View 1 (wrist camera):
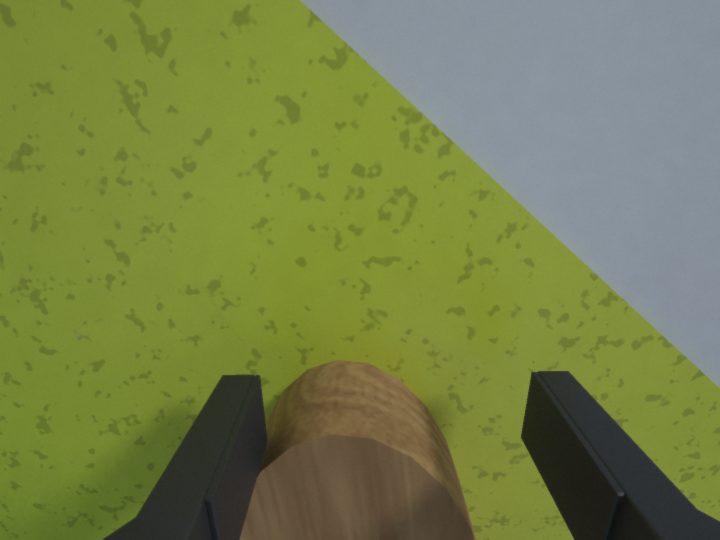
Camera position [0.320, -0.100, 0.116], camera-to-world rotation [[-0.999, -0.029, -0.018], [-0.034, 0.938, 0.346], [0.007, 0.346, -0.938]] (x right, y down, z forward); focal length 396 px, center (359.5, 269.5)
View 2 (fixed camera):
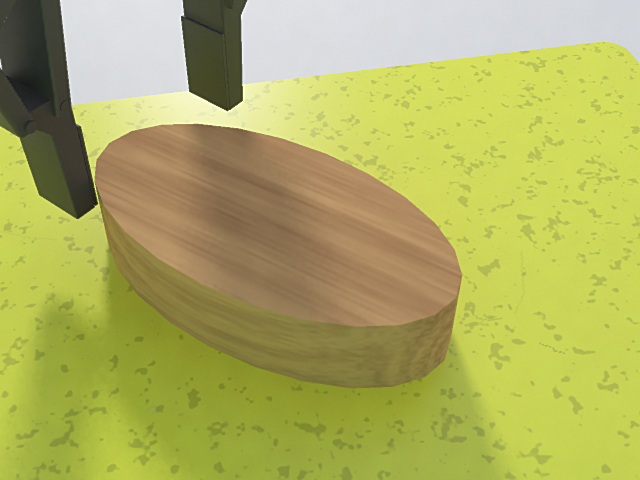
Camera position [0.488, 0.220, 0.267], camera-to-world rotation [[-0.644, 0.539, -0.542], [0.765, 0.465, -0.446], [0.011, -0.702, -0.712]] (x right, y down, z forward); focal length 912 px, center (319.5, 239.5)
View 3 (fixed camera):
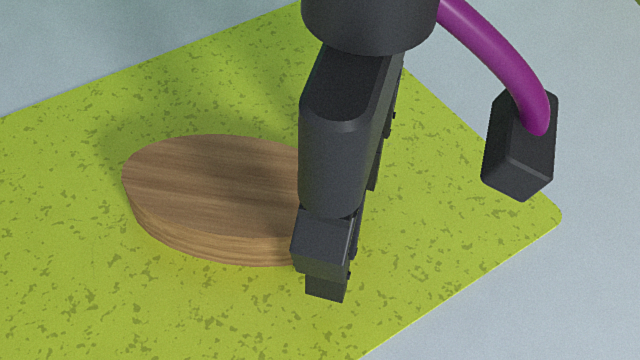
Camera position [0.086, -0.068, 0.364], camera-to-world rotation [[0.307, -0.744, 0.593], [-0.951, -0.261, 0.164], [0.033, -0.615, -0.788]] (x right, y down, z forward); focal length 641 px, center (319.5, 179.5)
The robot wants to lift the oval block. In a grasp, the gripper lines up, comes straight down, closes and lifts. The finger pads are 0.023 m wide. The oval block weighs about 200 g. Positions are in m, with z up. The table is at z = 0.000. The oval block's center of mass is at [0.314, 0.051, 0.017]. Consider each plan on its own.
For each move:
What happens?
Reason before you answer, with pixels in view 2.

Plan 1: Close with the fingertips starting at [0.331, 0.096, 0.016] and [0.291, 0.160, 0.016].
Open fingertips: [331, 336] and [549, 362]
Their height above the table: 0.016 m
Way in: a finger hits the oval block at [325, 323].
Answer: A finger hits the oval block on the way in.

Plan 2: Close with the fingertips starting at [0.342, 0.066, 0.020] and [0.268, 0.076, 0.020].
Open fingertips: [245, 305] and [395, 209]
Their height above the table: 0.020 m
Way in: a finger hits the oval block at [220, 262].
Answer: A finger hits the oval block on the way in.
